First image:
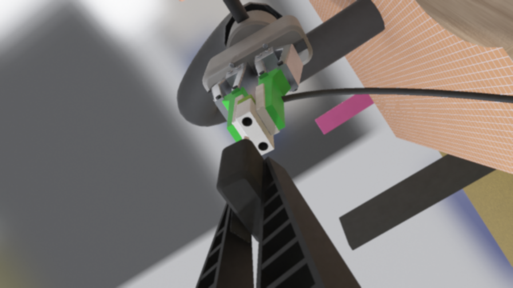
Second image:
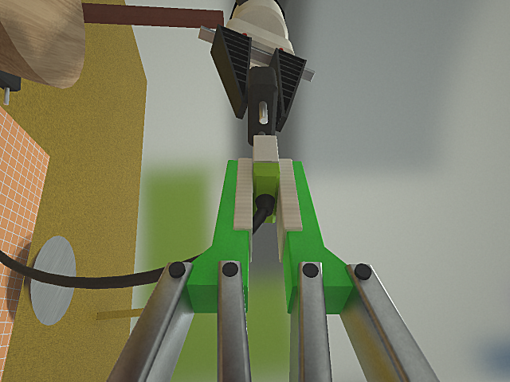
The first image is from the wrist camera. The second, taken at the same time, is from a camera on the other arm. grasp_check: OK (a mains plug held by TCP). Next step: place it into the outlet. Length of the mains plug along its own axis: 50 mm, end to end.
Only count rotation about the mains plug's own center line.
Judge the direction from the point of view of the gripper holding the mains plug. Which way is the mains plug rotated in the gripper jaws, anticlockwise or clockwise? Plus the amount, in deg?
clockwise, 20°
